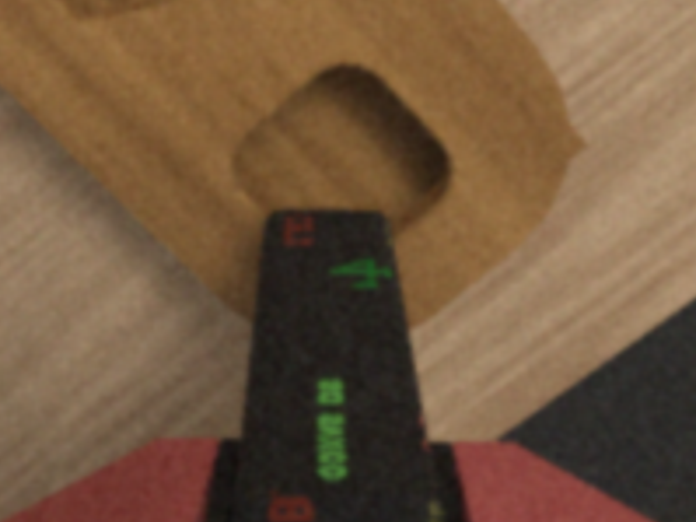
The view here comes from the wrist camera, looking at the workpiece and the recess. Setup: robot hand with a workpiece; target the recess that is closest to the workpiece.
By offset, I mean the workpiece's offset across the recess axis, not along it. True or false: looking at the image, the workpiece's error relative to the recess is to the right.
False

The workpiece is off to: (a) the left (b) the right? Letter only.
a

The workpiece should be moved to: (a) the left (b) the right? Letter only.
b

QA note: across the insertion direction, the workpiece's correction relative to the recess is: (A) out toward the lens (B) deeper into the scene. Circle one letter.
A

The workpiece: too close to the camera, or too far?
Too far
